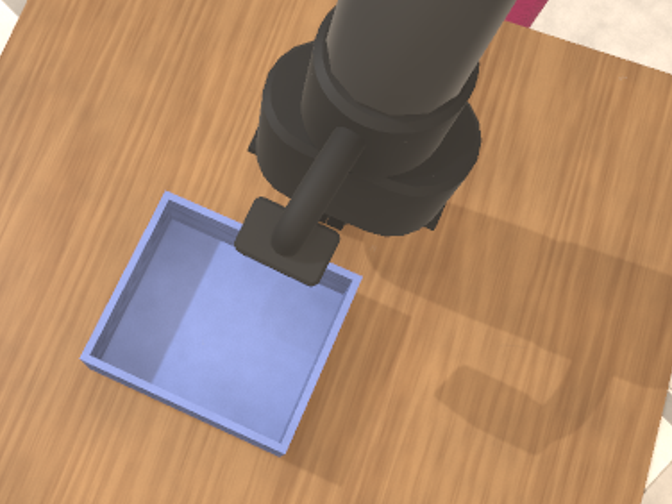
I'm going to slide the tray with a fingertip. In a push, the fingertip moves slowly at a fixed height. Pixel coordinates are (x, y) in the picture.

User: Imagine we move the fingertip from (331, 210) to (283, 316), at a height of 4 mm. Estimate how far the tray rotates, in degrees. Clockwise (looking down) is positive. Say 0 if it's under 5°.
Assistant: 9

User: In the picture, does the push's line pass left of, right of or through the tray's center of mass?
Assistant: Right of it

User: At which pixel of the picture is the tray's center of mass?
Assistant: (222, 326)

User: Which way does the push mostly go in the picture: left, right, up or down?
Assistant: down
